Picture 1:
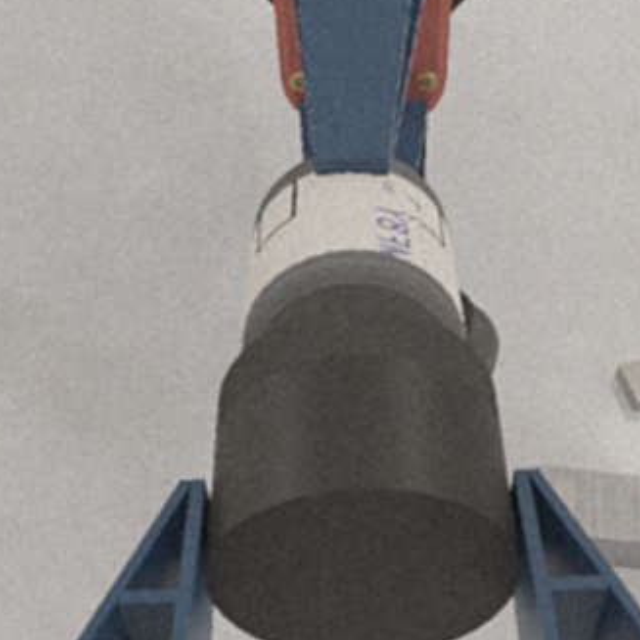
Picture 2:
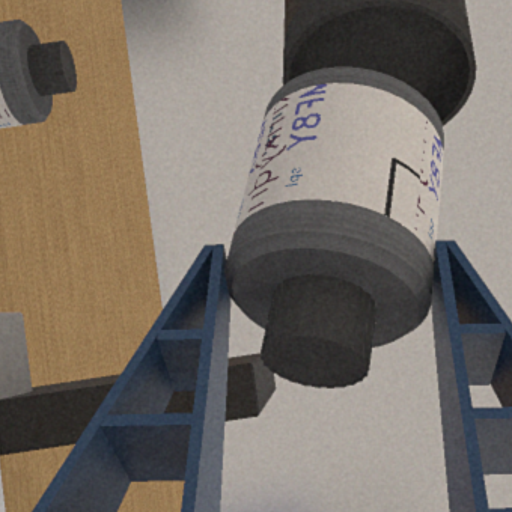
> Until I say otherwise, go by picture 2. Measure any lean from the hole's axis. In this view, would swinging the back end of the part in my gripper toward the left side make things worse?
Yes
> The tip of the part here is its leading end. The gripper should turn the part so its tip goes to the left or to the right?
So the tip goes to the left.
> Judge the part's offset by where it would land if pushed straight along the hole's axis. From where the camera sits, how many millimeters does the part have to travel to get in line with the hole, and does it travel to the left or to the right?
5.9 mm, to the right
